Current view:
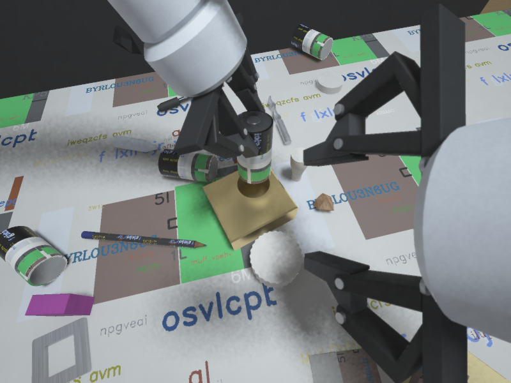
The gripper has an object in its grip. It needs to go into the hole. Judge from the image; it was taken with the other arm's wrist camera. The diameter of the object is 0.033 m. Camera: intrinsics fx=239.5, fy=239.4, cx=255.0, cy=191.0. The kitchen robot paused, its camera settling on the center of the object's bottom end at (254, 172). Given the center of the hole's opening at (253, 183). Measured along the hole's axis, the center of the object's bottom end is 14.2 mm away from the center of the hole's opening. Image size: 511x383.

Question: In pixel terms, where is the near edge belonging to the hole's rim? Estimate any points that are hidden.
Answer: (254, 197)
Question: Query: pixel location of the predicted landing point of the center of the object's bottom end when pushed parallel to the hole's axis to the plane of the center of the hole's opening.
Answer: (255, 179)
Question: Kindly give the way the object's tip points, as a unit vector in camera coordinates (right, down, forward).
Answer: [0.01, 0.63, 0.78]
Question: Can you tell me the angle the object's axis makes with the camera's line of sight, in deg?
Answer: 43.8
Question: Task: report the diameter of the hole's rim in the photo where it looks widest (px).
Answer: 33
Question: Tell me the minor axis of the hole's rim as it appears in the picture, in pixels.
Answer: 28
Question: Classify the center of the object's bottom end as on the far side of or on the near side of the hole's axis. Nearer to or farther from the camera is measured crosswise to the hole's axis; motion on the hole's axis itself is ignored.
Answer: Far side
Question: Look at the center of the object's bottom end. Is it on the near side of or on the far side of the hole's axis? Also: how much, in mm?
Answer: 5 mm to the far side
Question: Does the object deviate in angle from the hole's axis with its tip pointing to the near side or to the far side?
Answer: Near side
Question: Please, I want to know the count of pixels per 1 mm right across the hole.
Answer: 0.9
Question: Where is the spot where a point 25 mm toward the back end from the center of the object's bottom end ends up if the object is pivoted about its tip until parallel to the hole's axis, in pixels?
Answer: (253, 157)
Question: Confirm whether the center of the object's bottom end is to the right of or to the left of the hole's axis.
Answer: Right
